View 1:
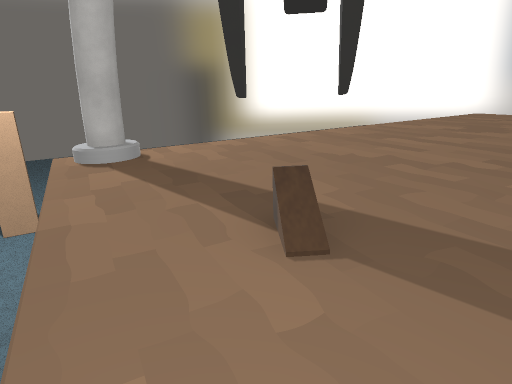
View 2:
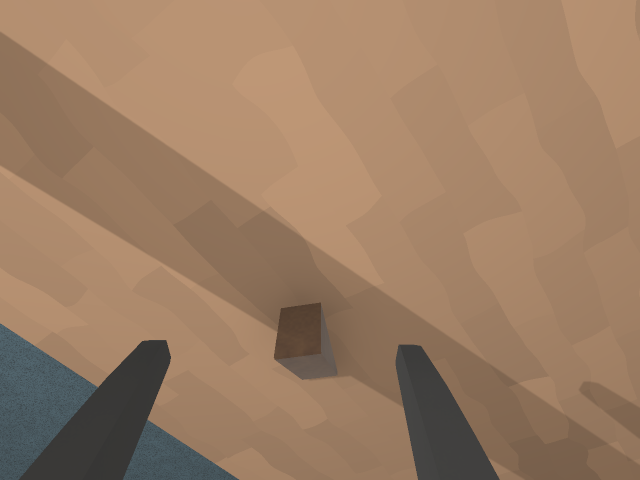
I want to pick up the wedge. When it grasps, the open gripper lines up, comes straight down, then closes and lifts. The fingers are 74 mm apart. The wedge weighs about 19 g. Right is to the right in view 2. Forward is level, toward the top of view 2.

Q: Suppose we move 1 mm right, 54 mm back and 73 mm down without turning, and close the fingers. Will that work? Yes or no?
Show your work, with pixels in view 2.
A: Open fingertips: (236, 318) and (364, 320)
Their height above the table: 10 mm
Way in: clear.
The fingers overlap it by 28 mm from their tips.
Width at the pads: 26 mm
Once gripped, the pads press on it about 5° from head-on.
Weight: about 19 g
Center of mass: (307, 347), 21 mm horizontally from the middle of where it's gripped
The pads can hold that.
Answer: Yes

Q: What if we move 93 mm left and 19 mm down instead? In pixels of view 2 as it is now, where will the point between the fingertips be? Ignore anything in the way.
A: (37, 311)

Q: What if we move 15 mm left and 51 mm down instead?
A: (259, 263)

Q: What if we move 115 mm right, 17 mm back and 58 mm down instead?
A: (529, 284)

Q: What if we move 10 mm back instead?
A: (284, 370)

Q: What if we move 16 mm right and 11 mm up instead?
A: (332, 378)

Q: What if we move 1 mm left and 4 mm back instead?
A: (280, 358)

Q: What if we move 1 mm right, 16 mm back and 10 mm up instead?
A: (285, 408)

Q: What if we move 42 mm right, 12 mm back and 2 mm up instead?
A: (409, 381)
